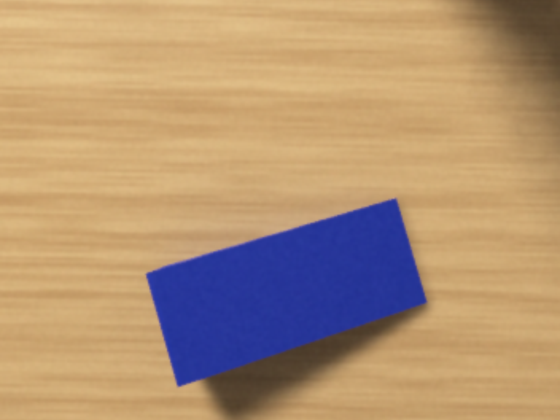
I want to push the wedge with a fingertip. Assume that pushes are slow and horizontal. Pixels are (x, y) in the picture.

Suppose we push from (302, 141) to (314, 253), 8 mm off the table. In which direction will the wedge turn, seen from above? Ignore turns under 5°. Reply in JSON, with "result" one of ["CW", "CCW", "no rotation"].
{"result": "CW"}
